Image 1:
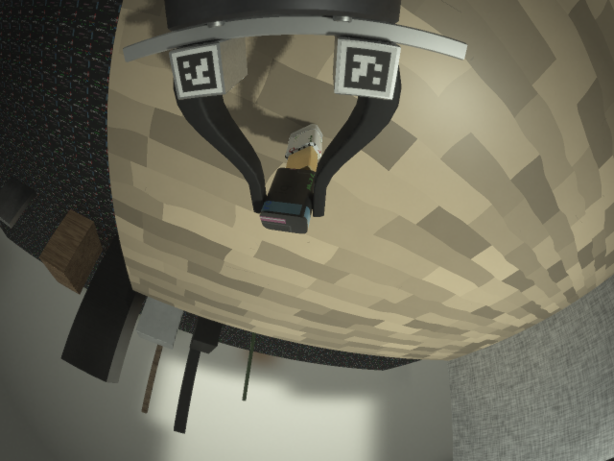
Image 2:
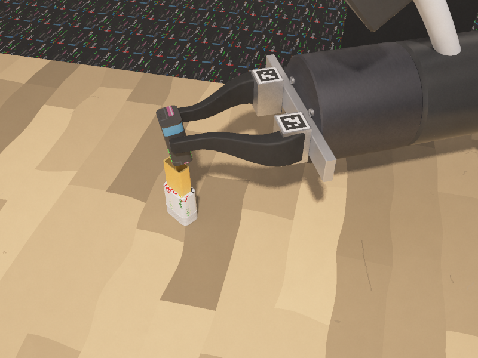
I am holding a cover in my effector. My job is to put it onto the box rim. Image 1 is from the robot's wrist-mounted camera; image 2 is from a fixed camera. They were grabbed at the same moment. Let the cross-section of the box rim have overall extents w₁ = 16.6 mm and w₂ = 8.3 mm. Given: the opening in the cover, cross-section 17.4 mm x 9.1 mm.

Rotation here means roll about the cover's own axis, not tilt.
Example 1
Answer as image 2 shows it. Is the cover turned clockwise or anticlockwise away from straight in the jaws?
anticlockwise
